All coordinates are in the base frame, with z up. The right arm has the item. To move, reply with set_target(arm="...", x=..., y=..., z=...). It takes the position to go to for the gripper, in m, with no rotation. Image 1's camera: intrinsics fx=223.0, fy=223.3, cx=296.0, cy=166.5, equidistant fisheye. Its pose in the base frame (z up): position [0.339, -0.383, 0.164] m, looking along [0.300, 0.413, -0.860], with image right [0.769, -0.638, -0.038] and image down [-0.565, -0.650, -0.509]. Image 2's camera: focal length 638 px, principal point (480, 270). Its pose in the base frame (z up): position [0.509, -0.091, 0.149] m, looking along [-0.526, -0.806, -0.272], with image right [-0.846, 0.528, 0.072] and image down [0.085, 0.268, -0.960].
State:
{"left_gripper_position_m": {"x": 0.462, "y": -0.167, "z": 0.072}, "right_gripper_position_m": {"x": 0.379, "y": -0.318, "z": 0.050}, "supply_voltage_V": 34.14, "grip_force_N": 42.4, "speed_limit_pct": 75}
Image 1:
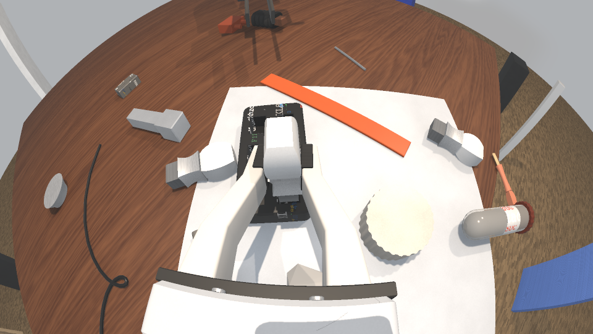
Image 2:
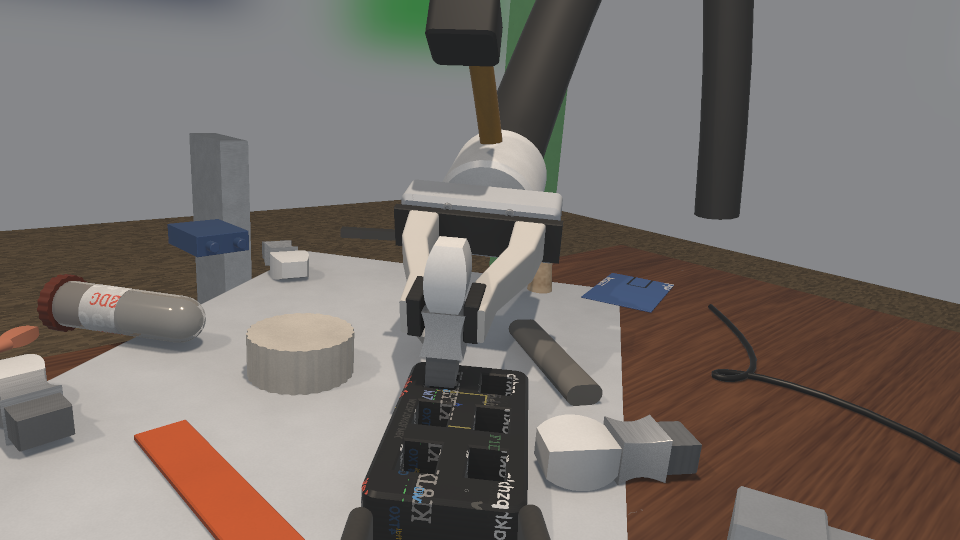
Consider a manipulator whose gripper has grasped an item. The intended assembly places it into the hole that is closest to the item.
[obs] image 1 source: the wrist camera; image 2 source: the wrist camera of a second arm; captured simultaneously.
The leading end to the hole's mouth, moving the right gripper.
set_target(arm="right", x=0.379, y=-0.318, z=0.050)
